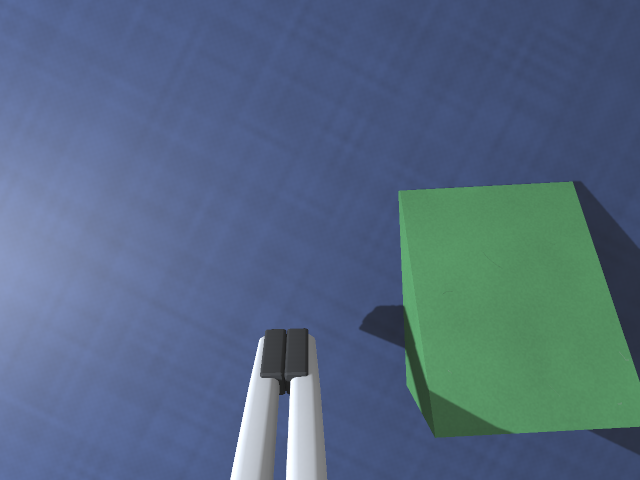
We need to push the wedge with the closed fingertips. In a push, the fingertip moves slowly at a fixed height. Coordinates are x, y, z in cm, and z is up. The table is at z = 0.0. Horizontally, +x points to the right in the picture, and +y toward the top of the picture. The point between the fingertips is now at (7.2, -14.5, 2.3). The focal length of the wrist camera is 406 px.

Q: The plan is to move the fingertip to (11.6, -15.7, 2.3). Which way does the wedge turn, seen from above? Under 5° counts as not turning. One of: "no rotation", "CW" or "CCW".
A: CCW

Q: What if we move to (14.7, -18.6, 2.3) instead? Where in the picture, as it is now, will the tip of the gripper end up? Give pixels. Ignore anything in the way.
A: (535, 473)

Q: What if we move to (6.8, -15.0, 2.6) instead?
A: (272, 359)

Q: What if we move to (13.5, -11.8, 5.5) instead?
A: (563, 258)
